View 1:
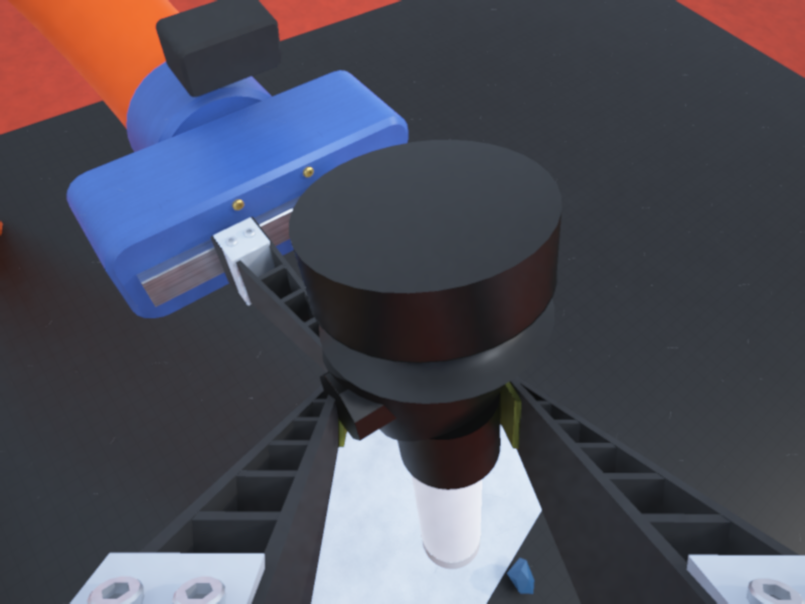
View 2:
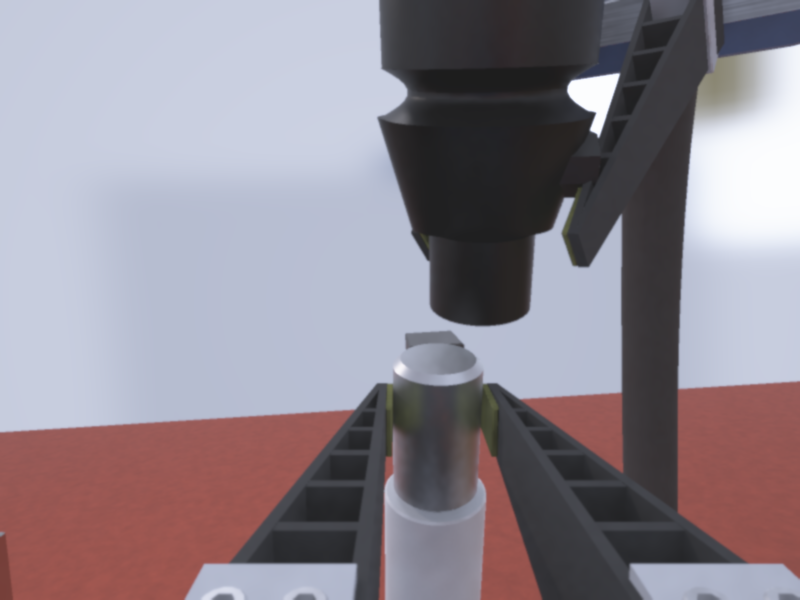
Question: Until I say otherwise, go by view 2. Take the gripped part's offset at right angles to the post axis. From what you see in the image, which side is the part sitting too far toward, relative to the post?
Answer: The right
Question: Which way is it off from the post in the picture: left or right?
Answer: Right
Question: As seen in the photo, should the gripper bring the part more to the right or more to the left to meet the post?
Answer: It should bring it more to the left.
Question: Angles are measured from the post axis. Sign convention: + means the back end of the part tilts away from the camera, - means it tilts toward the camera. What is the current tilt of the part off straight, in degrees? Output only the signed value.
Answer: -5
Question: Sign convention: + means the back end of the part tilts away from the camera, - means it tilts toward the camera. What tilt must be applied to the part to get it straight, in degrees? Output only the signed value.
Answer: +5
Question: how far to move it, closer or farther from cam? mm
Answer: closer, 23.5 mm
